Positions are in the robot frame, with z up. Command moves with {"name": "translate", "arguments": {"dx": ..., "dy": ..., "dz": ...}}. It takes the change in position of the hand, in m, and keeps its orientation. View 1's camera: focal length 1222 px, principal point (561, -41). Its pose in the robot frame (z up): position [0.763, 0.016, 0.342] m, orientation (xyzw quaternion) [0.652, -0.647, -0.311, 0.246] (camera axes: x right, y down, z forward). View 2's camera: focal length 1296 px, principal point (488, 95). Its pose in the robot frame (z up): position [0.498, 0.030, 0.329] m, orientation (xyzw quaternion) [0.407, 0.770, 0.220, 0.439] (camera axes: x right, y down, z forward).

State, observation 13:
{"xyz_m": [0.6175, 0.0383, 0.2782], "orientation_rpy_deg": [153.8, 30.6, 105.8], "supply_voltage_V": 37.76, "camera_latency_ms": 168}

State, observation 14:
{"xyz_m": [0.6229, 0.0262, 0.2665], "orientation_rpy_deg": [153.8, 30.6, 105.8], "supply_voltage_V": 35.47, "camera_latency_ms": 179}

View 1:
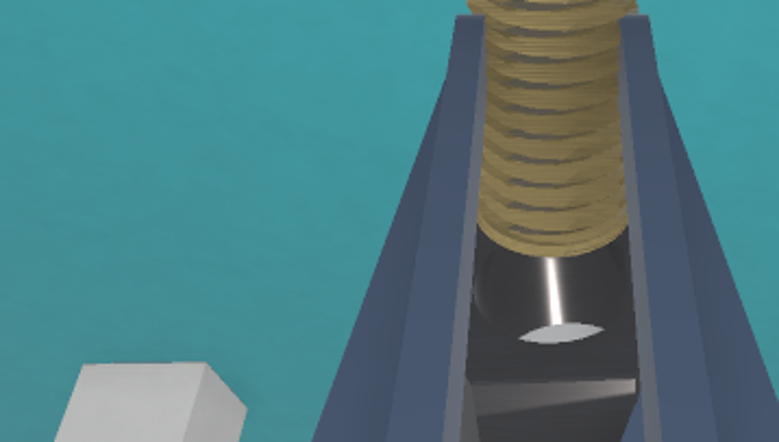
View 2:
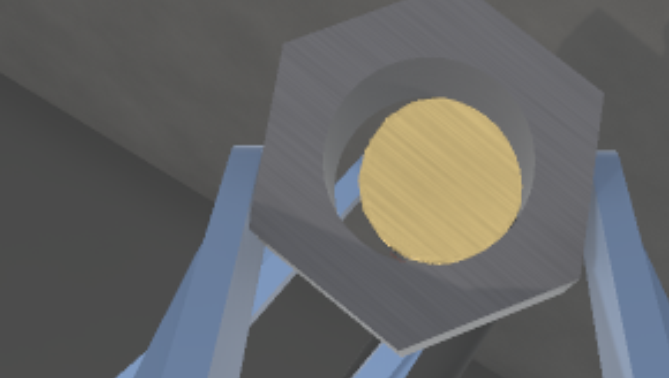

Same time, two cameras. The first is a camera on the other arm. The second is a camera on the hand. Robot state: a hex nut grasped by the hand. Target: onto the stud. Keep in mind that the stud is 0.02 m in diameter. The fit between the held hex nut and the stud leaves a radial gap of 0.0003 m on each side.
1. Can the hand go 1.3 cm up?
{"name": "translate", "arguments": {"dx": 0.0000, "dy": 0.0000, "dz": 0.0130}}

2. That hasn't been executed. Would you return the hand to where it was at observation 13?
{"name": "translate", "arguments": {"dx": -0.0054, "dy": 0.0121, "dz": 0.0117}}
